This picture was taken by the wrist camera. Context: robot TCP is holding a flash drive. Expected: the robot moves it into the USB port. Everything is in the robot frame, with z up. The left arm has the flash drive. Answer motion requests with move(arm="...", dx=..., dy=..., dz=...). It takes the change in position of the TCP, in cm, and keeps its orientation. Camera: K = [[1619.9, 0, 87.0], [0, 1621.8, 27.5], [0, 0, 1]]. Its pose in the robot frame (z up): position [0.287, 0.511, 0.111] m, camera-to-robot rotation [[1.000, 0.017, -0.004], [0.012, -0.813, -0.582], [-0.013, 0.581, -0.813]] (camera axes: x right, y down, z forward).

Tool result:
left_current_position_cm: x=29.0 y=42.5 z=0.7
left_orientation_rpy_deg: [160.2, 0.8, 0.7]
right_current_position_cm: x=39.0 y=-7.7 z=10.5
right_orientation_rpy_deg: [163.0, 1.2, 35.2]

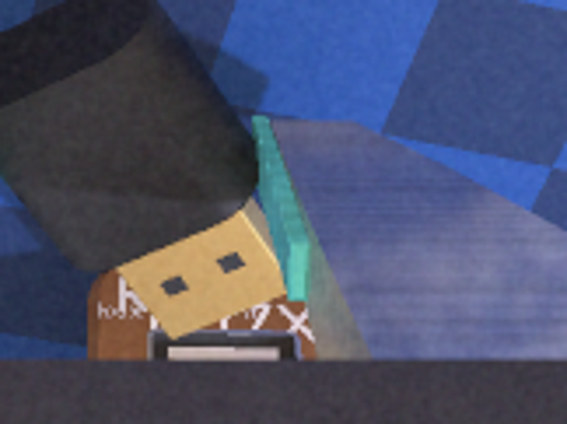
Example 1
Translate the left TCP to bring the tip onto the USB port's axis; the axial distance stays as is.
move(arm="left", dx=0.0, dy=0.0, dz=0.2)
